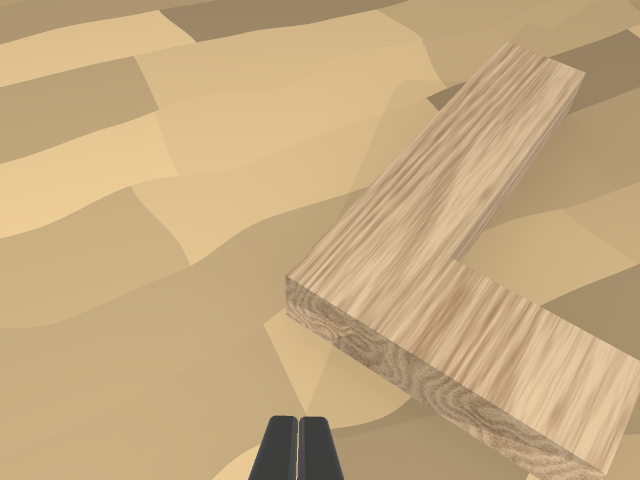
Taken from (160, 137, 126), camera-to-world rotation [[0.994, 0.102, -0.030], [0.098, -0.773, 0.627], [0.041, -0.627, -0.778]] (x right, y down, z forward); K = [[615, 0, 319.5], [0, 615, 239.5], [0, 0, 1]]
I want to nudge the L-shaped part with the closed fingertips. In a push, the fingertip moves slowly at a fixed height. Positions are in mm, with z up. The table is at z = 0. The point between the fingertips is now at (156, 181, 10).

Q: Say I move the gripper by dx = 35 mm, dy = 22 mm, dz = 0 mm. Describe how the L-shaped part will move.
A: It slides, and turns counterclockwise by about 10° (seen from above).

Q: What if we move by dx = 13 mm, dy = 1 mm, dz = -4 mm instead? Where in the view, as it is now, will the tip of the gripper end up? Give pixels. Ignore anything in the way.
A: (365, 454)
